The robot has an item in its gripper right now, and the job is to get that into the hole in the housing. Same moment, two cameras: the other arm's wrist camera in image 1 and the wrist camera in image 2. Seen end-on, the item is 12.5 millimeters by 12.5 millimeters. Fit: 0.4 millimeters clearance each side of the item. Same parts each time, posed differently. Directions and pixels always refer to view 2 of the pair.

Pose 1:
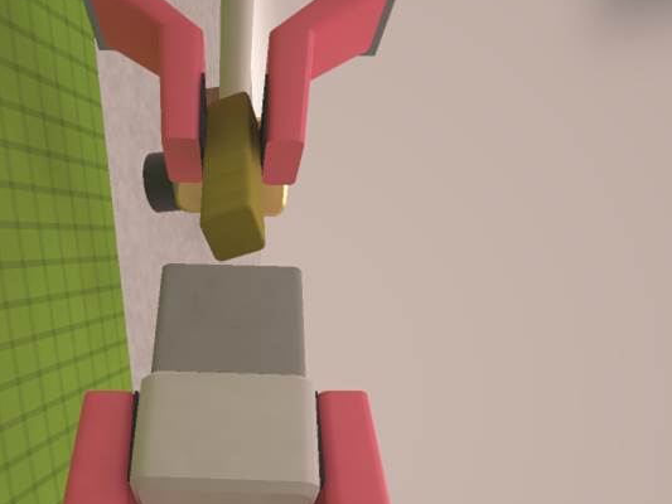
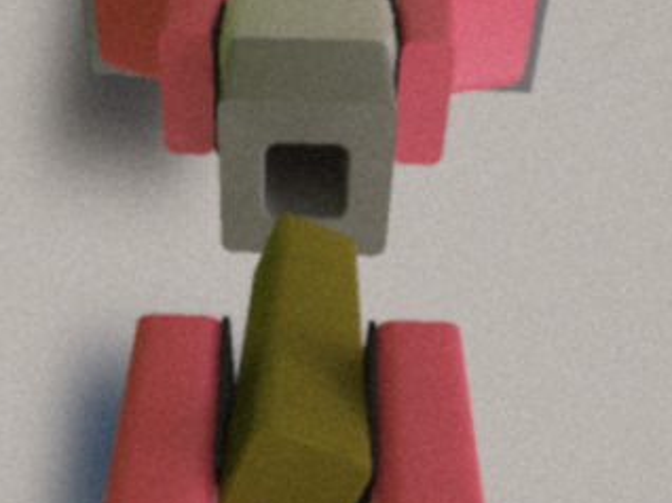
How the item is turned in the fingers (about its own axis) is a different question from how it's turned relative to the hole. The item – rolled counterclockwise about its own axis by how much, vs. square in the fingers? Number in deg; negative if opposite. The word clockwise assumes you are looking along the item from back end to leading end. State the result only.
-20.7
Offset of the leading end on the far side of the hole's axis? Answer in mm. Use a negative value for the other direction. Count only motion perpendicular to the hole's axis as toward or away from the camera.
3
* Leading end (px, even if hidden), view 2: (304, 261)
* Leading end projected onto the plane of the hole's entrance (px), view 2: (304, 197)
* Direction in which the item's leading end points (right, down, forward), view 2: [0.02, -0.48, 0.88]

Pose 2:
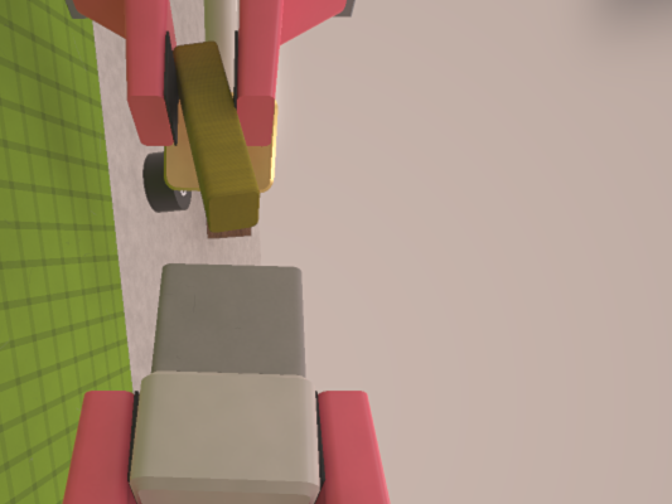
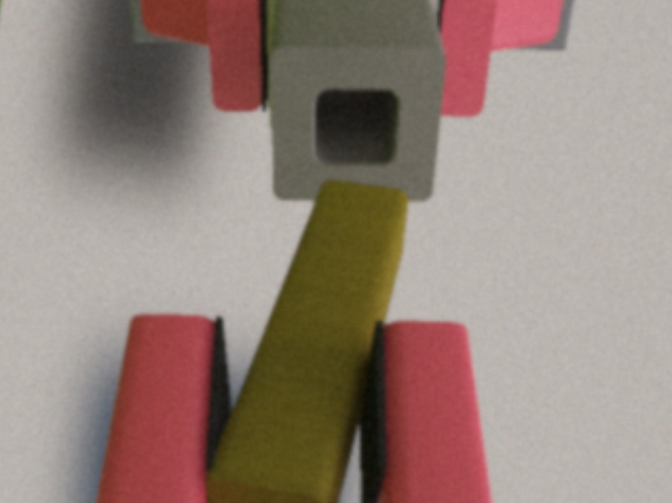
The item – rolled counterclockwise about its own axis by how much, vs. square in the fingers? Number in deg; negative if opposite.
0.5
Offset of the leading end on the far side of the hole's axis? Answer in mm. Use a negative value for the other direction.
0
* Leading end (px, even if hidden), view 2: (362, 219)
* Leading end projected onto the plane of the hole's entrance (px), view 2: (355, 128)
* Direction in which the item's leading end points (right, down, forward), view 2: [0.22, -0.65, 0.73]

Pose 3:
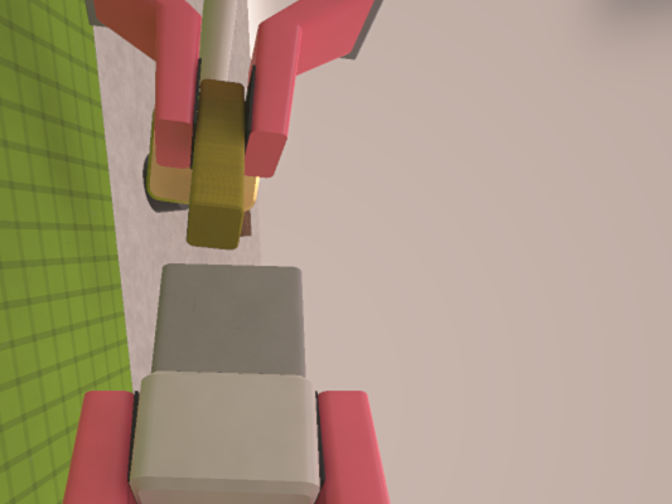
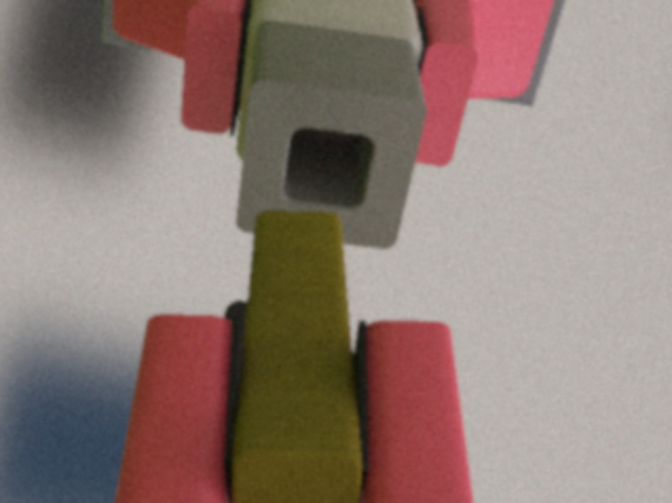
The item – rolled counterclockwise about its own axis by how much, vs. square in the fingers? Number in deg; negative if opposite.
0.0
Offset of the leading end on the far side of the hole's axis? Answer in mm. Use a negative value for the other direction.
1
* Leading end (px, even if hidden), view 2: (297, 249)
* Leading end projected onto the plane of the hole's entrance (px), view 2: (298, 177)
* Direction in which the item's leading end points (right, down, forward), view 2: [0.00, -0.53, 0.85]

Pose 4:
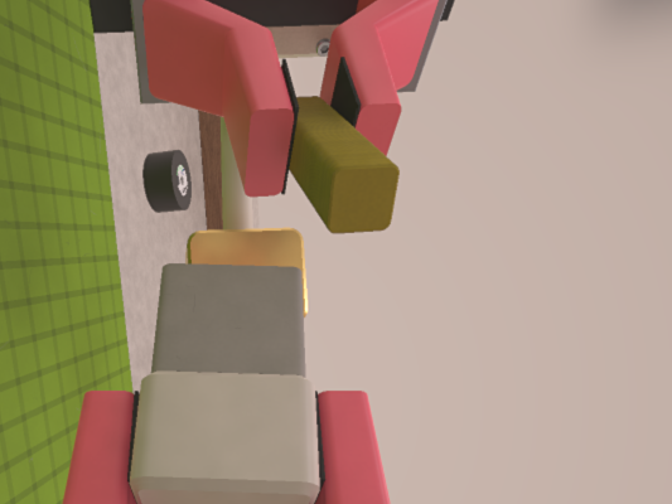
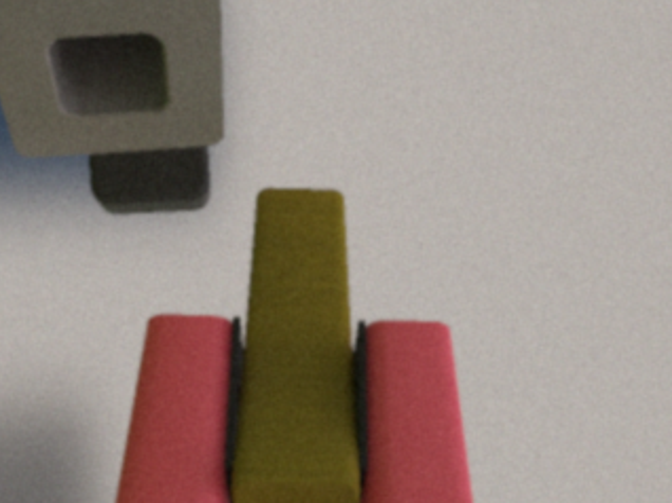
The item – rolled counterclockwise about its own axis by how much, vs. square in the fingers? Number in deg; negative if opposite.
0.0
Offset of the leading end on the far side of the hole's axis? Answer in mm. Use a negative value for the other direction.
25
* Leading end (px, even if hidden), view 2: (299, 225)
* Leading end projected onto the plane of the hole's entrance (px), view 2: (293, 186)
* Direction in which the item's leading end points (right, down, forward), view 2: [0.01, -0.63, 0.78]

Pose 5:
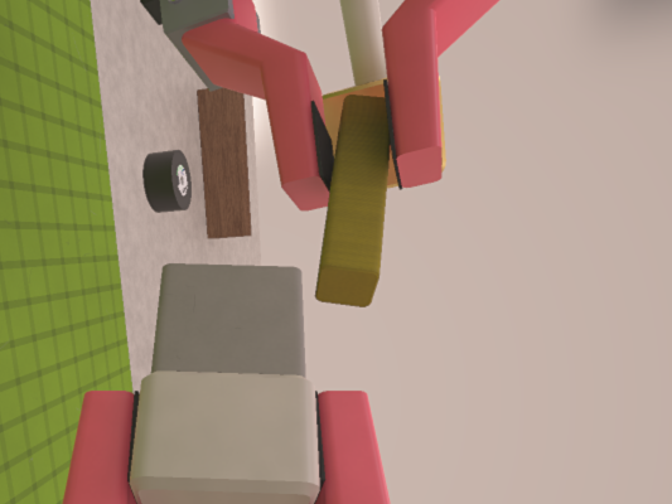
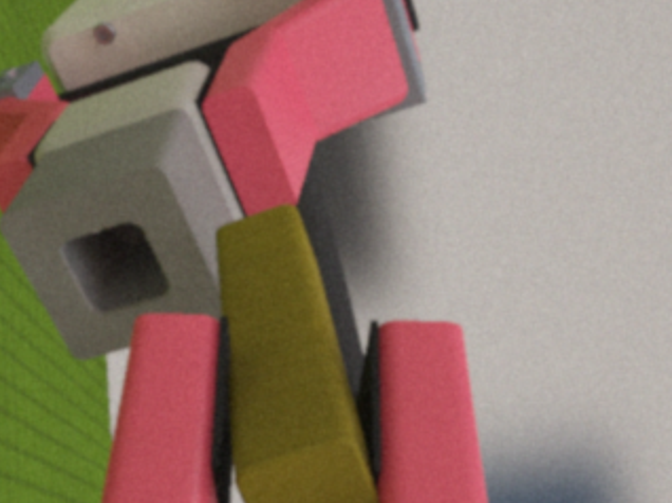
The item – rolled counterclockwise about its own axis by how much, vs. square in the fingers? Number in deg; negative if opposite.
19.7
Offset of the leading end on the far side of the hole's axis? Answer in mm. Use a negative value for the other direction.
-13
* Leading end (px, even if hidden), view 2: (266, 250)
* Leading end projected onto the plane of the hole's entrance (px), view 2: (269, 235)
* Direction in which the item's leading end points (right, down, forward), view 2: [-0.11, -0.53, 0.84]
